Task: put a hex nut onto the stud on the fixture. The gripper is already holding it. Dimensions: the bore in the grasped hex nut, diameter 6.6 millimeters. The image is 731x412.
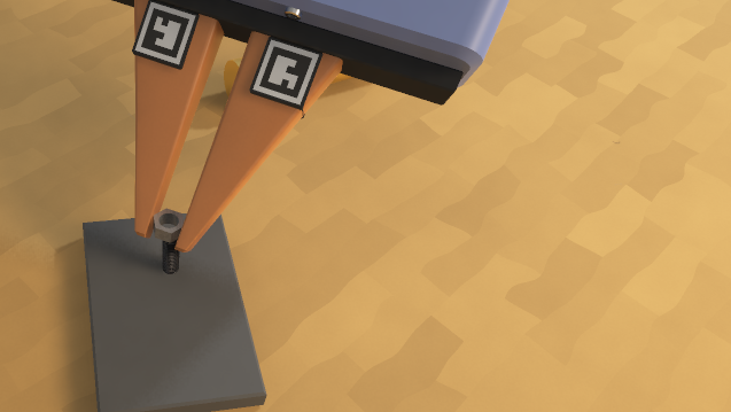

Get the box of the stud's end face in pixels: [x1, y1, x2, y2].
[162, 230, 179, 244]
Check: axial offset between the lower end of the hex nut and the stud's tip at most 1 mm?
Yes
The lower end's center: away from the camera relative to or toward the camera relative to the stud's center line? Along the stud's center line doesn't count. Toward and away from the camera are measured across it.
Away
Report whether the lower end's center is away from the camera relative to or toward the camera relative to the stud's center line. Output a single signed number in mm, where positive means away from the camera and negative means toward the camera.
+2
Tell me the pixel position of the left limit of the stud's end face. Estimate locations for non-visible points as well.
(162, 237)
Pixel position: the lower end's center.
(168, 230)
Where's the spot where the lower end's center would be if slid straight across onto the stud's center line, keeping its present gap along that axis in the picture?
(171, 236)
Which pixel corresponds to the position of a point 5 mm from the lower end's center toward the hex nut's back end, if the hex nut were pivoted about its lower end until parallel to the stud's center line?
(168, 220)
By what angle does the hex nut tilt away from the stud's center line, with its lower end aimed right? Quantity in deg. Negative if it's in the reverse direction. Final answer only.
-2.4
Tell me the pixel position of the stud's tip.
(171, 237)
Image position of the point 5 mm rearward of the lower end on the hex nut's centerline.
(168, 220)
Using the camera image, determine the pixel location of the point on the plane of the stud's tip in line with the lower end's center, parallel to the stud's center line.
(168, 231)
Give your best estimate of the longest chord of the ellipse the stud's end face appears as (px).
17 px
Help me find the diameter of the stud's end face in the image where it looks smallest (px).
13 px
